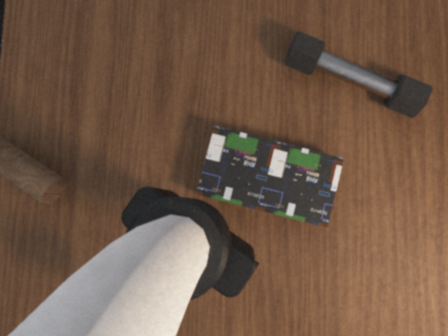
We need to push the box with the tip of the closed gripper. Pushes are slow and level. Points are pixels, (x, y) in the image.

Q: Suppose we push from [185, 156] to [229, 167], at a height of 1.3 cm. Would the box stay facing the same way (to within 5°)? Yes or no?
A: Yes
